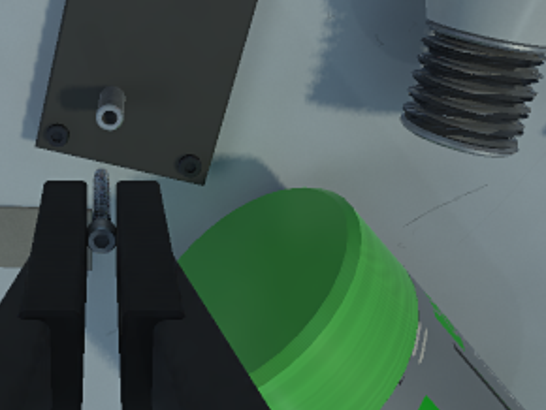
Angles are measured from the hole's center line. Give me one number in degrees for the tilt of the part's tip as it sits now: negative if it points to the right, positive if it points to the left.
+3°

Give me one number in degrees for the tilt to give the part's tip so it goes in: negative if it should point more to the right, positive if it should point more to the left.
-3°

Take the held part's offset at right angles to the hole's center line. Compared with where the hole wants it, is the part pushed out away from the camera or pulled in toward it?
Pulled in

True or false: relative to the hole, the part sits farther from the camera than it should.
False
